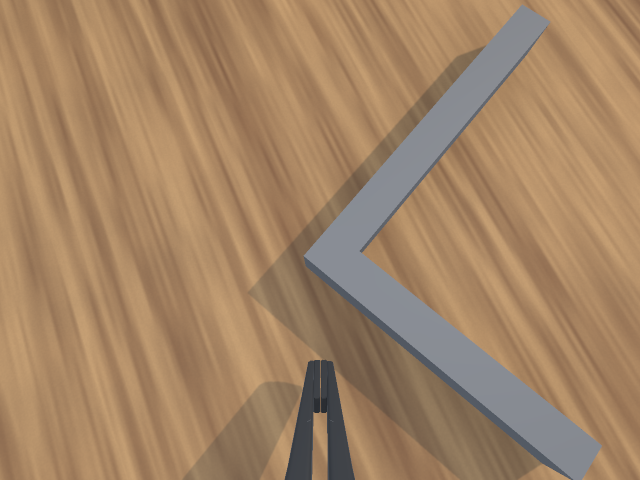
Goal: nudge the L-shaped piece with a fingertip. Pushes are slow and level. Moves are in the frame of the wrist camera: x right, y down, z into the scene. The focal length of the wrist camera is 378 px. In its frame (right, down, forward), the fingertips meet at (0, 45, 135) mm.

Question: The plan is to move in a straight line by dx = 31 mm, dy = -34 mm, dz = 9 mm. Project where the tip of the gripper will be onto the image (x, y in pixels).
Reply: (400, 268)

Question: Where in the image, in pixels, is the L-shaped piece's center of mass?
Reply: (438, 221)

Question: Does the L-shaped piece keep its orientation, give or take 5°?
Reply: Yes
